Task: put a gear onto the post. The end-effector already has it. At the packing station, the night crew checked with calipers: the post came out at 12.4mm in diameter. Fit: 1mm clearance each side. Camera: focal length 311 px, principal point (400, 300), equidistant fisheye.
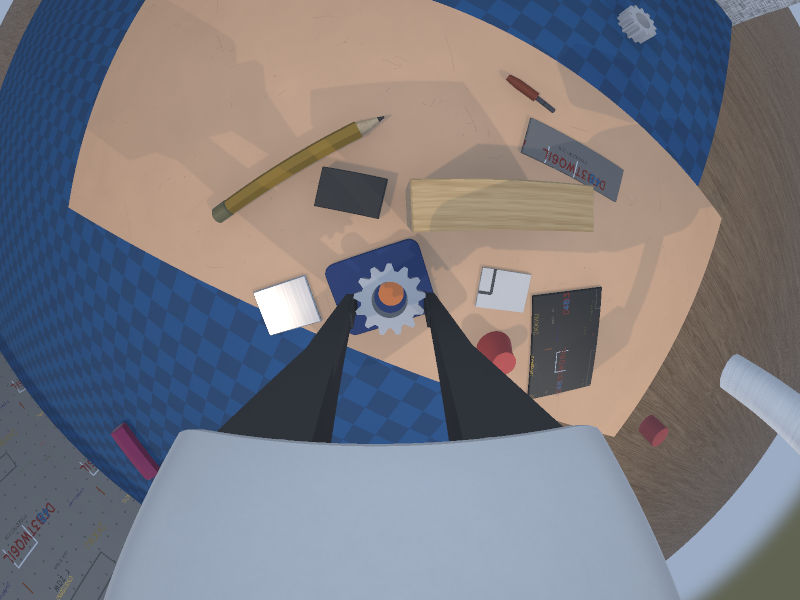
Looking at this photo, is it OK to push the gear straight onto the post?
No. Swing the gear's rear end 11° down in the image, pivoting on its leading end. Shift the gear 2.3 mm down in the image. Then guide it straight on.
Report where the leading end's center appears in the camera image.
(390, 296)
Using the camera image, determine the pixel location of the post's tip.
(391, 293)
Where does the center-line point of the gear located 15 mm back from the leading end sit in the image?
(389, 299)
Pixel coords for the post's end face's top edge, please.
(391, 281)
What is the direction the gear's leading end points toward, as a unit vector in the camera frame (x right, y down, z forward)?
[-0.02, -0.08, 1.00]
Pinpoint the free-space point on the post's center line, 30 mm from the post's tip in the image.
(389, 312)
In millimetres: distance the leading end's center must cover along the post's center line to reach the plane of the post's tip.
Hard to tell when looking along the axis: probably 12 to 28 mm. A side view would settle it.
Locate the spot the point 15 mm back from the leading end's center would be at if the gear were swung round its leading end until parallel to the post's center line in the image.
(389, 306)
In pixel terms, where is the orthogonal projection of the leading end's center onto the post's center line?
(390, 301)
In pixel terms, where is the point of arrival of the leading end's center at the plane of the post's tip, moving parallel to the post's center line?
(390, 289)
